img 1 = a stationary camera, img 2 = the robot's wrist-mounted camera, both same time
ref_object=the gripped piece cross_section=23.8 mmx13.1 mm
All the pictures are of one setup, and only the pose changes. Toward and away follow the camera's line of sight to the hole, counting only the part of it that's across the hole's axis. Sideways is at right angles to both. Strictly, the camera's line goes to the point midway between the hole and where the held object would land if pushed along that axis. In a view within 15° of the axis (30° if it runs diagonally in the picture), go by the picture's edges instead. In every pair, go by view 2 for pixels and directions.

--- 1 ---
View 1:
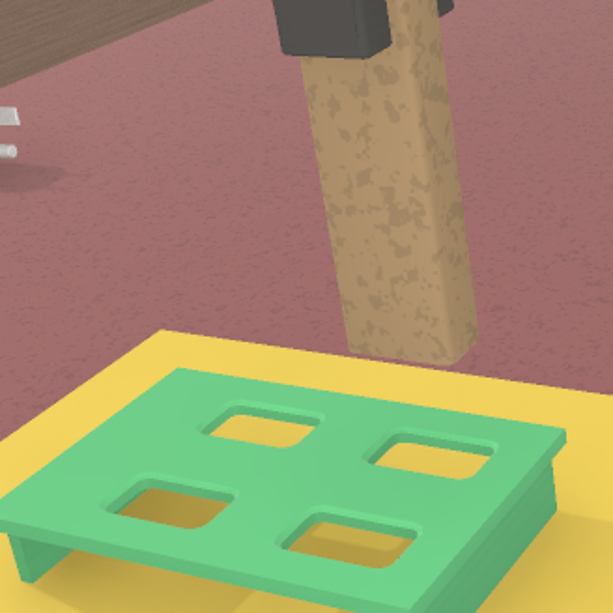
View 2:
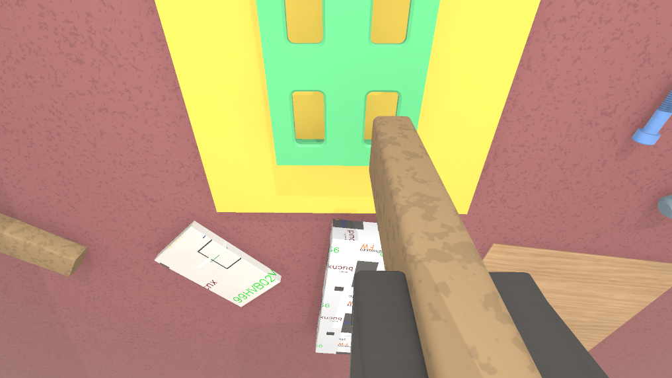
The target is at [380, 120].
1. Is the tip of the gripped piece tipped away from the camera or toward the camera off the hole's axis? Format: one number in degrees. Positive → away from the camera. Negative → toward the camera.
0
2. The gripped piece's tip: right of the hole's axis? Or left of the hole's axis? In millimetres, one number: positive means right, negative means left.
0.0
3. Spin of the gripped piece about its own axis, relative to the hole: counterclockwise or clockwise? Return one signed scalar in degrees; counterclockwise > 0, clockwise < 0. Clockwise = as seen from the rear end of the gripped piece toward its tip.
0
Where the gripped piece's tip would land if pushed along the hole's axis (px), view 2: [380, 120]
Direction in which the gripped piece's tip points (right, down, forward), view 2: [0.01, -0.58, 0.81]

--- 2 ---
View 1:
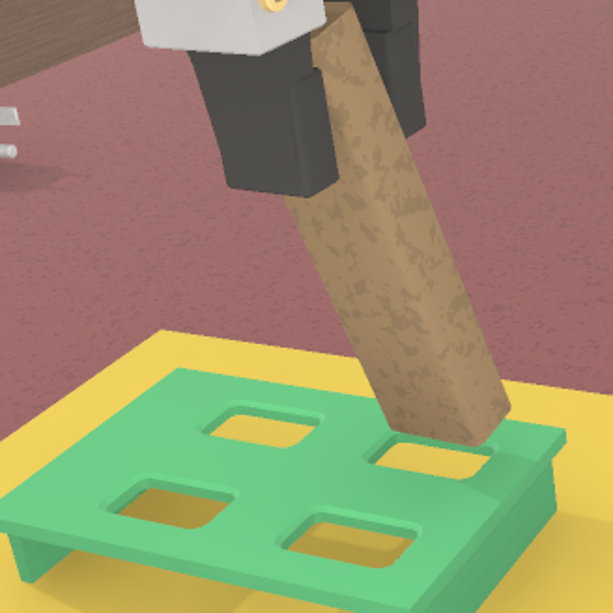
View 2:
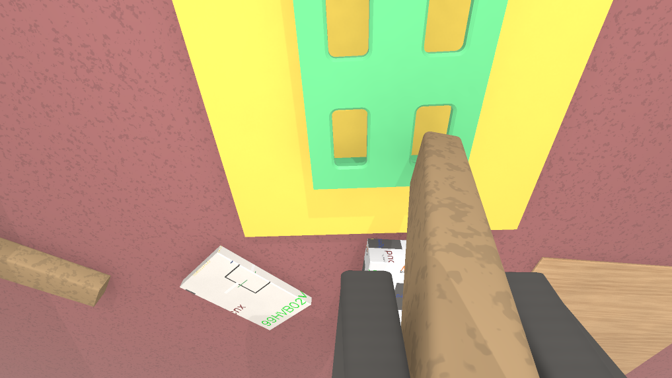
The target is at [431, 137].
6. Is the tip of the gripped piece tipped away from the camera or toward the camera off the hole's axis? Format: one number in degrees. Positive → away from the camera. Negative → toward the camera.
12
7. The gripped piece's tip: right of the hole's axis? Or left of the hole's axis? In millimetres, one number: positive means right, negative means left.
-3.7
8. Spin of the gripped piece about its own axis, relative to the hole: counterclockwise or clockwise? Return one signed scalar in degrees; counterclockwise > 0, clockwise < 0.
-8
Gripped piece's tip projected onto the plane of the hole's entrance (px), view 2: [427, 151]
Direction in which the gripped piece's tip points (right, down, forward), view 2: [0.24, -0.49, 0.84]

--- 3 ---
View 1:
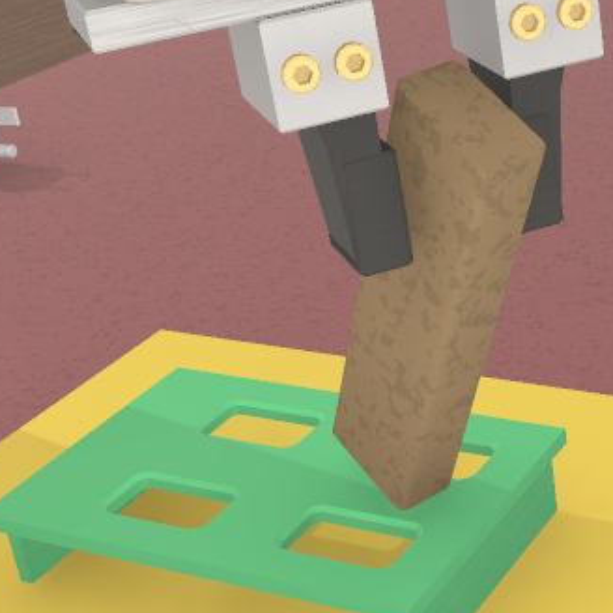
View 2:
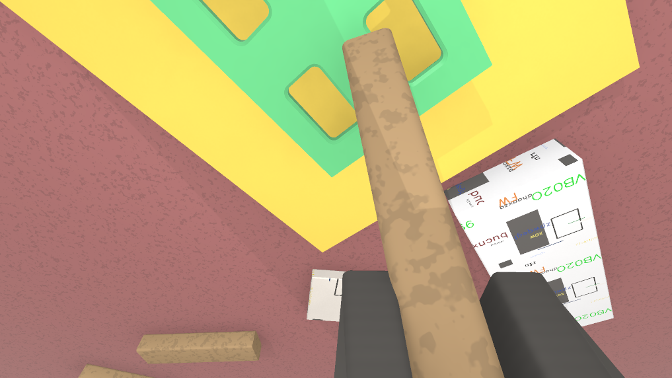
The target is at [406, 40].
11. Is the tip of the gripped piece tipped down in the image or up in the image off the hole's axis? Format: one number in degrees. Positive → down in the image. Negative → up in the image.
-27
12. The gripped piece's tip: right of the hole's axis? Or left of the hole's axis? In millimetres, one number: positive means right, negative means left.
-9.9
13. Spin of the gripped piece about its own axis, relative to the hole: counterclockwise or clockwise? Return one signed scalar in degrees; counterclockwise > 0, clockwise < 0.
-23
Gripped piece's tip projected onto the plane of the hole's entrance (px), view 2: [370, 64]
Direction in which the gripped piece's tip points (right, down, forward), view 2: [-0.13, -0.89, 0.44]
